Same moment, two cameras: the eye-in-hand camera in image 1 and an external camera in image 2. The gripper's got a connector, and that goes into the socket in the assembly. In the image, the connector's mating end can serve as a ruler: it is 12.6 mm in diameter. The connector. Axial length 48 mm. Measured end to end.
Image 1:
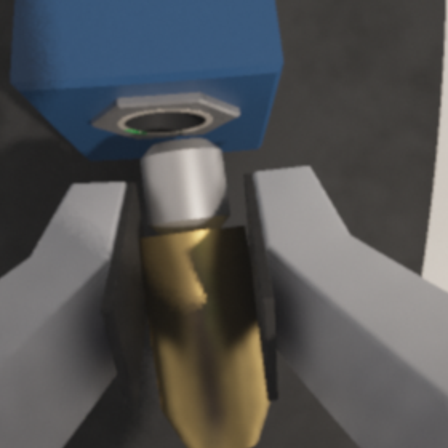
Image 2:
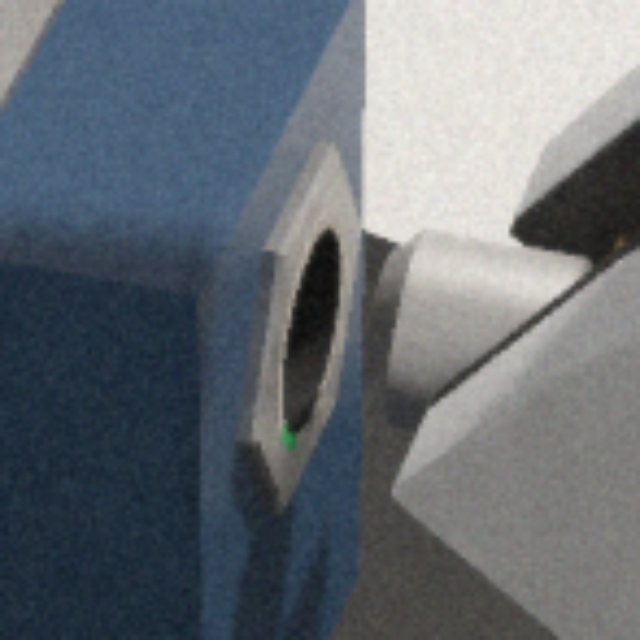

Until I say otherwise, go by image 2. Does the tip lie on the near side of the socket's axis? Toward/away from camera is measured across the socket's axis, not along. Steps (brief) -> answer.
Image 2: tip at (378, 321), socket at (311, 331)
Image 1: tip at (179, 144), socket at (165, 122)
Let g be the gap along the axis, d the offset away from image 2's camera, and s the offset downward in image 2
s ≈ -1.3 mm
In image 2 it looks 4.0 mm out along the axis: 0.98 g + 0.22 d = 4.0
In image 1 it looks 2.0 mm across the axis (right is positive): 0.83 d - 0.56 s = 2.0
Solving: g = 3.7 mm, d = 1.5 mm
Final answer: No
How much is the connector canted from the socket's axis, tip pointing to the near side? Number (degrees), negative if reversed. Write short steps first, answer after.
If it were straight, the connector would be seen about 78° from end-on
It's seen about 83° from end-on
Its tail end leans 83 - 78 = 5° to the far side, so its tip points to the near side
Final answer: 5
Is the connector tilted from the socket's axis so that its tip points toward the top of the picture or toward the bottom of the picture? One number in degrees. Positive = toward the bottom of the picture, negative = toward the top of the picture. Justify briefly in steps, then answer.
Tip at (378, 321)
10 mm back along its center line: (535, 351)
If it were straight, that would be at (533, 349)
The difference has a component of 2.3 px toward the bottom of the picture
At about 16.14 px/mm, that's 2.3 / 16.14 = 0.1 mm
Its tail end leans asin(0.1 / 10) = 1° that way, so its tip points toward the top of the picture
Final answer: -1
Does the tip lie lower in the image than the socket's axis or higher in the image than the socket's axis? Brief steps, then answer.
Tip at (378, 321), socket at (311, 331)
Gap along the axis ≈ 3.7 mm
Pushed straight in, it lands at (320, 311)
Its miss has a component of 21.4 px toward the top of the picture
Scale that way ≈ 16.05 px/mm
Offset = 21.4 / 16.05 = 1.3 mm
Final answer: Higher
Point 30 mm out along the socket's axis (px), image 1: (177, 313)
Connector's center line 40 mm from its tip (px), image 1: (215, 394)
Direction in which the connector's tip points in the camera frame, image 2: [-0.97, -0.20, 0.14]
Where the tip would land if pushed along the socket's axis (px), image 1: (177, 121)
